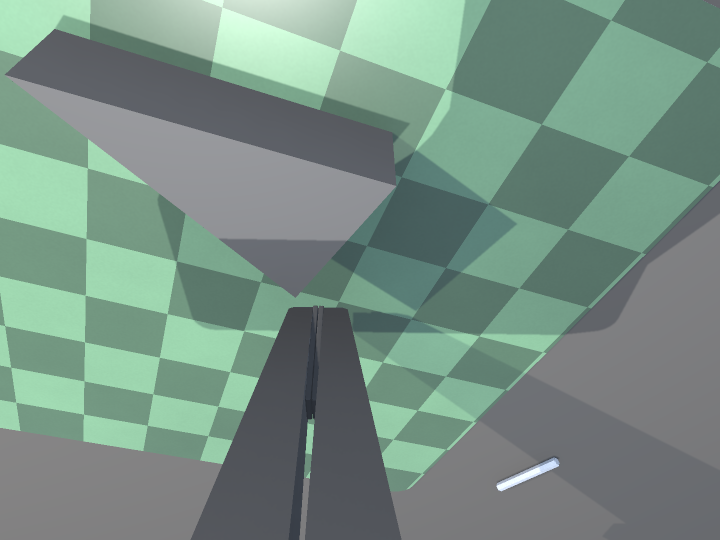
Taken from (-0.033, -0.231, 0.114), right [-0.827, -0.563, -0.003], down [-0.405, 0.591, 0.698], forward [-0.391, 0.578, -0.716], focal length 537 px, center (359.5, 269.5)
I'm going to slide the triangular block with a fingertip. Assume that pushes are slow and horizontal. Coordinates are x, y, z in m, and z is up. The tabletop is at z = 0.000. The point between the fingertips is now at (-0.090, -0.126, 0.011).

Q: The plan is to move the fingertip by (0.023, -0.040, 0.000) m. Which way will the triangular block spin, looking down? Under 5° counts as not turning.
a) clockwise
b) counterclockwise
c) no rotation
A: b
